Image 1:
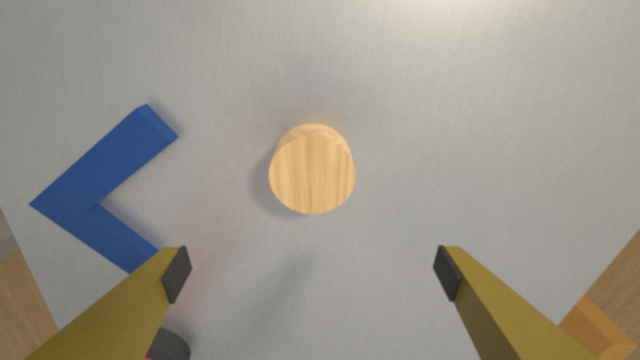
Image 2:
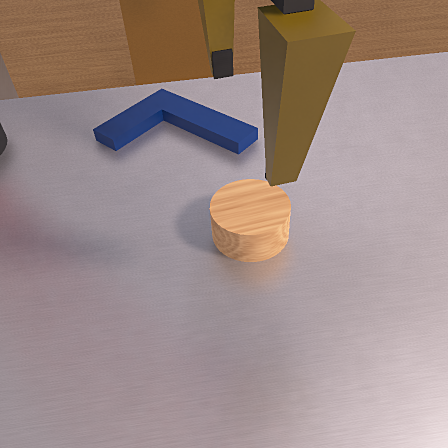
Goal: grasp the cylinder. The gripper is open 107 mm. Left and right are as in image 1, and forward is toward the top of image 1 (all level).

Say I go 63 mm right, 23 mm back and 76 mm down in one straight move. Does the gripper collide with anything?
Yes
